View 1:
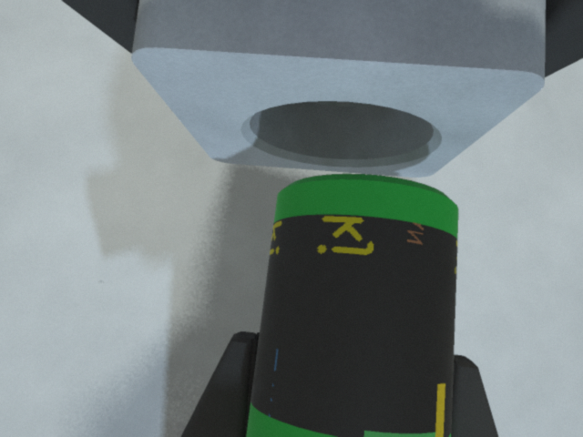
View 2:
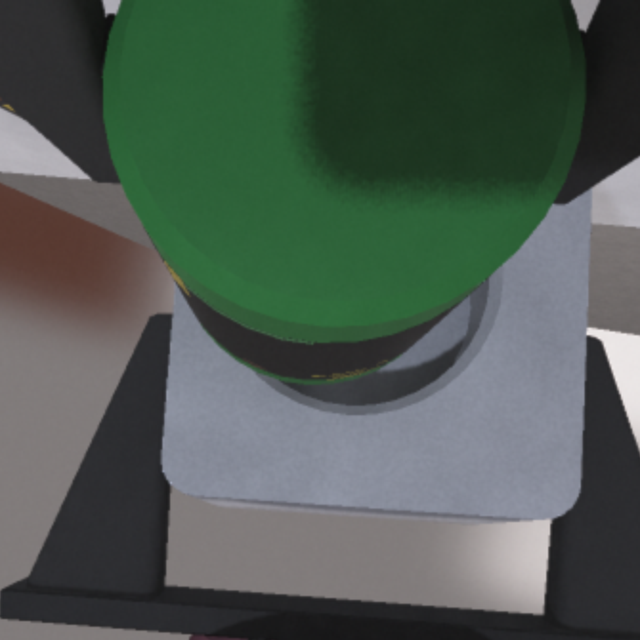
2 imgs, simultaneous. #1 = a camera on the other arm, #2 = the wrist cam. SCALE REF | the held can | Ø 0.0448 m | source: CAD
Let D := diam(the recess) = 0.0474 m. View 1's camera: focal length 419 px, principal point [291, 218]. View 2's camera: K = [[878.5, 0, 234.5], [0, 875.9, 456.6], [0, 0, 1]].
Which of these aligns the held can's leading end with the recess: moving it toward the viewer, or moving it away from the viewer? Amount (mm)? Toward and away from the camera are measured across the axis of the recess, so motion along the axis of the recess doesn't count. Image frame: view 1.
Away, 0.2 mm

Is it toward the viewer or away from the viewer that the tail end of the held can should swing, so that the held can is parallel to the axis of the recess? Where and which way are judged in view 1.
Away

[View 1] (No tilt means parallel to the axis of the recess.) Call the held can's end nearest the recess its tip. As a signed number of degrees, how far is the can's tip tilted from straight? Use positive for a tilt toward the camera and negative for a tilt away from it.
-5°

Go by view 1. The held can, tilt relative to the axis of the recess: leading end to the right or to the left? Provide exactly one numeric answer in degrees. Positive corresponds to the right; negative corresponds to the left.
1

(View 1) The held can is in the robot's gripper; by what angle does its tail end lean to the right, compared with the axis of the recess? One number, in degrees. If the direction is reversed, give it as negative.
-1

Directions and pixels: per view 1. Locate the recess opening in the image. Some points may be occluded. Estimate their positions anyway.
[338, 141]

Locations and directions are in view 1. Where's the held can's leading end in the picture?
[364, 200]

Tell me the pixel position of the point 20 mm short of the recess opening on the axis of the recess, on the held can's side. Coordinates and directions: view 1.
[332, 216]

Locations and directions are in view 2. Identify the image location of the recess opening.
[357, 273]

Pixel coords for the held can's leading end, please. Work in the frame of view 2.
[315, 248]

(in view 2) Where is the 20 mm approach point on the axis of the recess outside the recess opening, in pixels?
[365, 235]

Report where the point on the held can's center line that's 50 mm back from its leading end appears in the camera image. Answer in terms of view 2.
[333, 132]

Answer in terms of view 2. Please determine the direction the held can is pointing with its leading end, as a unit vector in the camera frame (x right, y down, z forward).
[0.05, 0.01, 1.00]

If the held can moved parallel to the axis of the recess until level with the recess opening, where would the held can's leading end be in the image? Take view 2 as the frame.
[313, 276]

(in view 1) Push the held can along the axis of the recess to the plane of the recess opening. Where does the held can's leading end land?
[368, 142]

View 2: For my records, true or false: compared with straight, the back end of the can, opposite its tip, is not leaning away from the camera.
True

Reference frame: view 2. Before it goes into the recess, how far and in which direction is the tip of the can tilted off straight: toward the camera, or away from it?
5° away from the camera
